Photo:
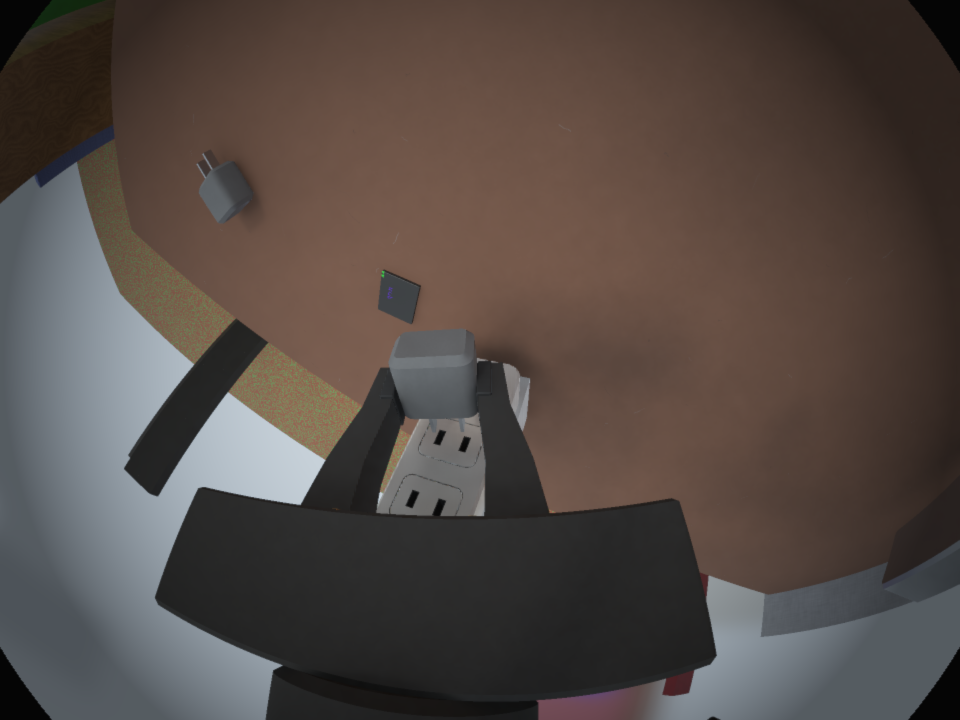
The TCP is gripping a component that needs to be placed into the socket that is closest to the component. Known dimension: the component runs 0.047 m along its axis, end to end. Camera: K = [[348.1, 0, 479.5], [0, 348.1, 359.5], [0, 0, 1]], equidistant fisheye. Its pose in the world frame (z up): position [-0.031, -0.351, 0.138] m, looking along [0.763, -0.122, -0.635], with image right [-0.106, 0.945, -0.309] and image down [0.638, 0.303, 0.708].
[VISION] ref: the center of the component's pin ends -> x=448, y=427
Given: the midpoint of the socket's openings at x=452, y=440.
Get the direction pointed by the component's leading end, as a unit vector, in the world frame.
[0.97, 0.23, 0.12]
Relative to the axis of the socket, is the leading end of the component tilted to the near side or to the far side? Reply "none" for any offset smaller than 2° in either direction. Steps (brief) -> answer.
Leading end at x=448, y=427
30 mm back along its center line: x=438, y=378
If it were straight, that would be at x=438, y=385
The difference has a component of 7.9 px to the far side
At about 1.99 px/mm, that's 7.9 / 1.99 = 4.0 mm
Its tail end leans asin(4.0 / 30) = 8° that way, so its leading end points to the near side
Answer: Near side
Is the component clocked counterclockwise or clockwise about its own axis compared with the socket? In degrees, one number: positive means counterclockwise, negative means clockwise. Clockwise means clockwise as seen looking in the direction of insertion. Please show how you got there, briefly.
Across its leading end, its midline runs from x=433, y=427 to x=464, y=427
Matched to the socket, that would run from x=434, y=424 to x=463, y=430
So it's rolled about 17° counterclockwise
Answer: 17
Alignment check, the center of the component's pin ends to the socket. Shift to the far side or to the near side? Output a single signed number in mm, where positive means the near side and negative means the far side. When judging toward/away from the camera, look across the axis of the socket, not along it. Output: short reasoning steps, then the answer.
Leading end at x=448, y=427, socket at x=452, y=440
Gap along the axis ≈ 12.1 mm
Pushed straight in, it lands at x=452, y=440
Its miss has a component of 0.1 px to the far side
Scale that way ≈ 1.8 px/mm
Offset = 0.1 / 1.8 = 0.1 mm
Answer: 0.1
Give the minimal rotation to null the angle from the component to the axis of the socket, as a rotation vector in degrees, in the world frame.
[-1, 7, -4]
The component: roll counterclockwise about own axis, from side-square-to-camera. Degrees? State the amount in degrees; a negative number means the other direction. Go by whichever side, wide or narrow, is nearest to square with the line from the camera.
-14
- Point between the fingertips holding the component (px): x=442, y=378
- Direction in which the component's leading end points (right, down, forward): [0.08, 0.77, 0.63]
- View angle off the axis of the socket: 31°
